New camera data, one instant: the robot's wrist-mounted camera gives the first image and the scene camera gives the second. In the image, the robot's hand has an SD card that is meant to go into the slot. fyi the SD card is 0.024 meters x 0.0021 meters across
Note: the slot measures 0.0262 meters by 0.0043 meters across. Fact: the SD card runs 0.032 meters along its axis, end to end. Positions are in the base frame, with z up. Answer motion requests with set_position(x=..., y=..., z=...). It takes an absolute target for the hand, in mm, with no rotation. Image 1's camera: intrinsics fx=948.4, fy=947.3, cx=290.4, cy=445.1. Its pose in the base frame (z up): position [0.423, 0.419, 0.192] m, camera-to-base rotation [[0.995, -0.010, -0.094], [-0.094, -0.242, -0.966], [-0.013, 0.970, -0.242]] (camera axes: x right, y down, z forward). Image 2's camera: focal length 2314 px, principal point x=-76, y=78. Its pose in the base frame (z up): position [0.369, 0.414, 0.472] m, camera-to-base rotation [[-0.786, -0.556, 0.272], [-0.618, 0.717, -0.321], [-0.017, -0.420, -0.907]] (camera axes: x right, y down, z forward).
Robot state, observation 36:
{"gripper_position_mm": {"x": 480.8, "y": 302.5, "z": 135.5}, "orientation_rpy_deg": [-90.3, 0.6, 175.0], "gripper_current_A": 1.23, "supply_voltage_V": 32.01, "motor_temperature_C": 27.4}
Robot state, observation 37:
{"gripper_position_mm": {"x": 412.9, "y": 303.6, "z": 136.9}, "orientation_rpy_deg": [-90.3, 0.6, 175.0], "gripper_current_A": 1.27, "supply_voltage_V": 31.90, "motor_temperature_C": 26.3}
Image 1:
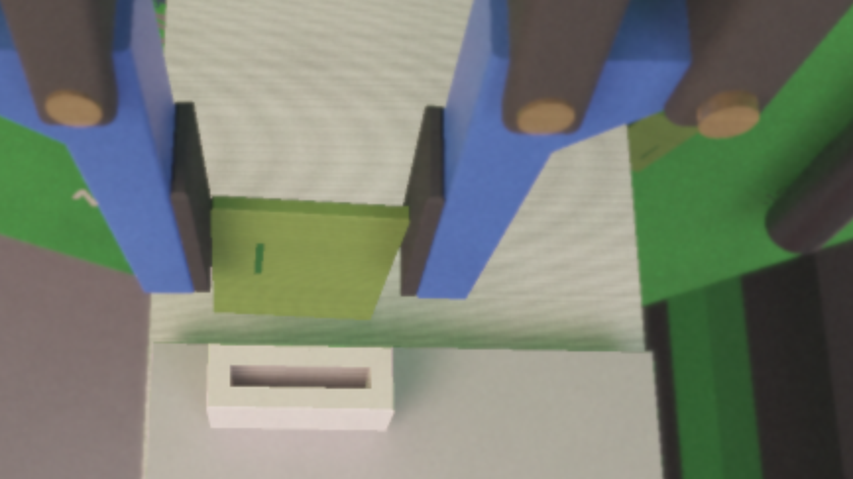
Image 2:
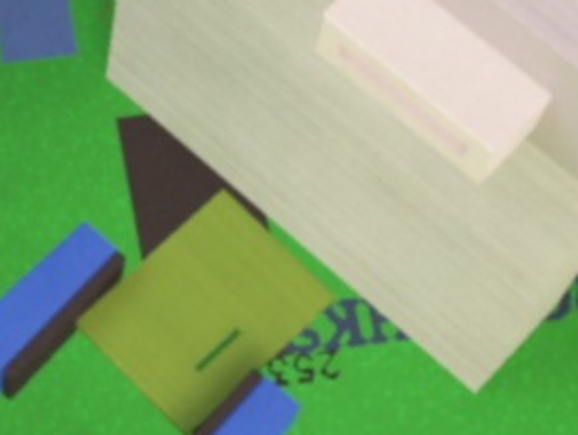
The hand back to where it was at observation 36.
set_position(x=480.8, y=302.5, z=135.5)
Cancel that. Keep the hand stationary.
set_position(x=412.9, y=303.6, z=136.9)
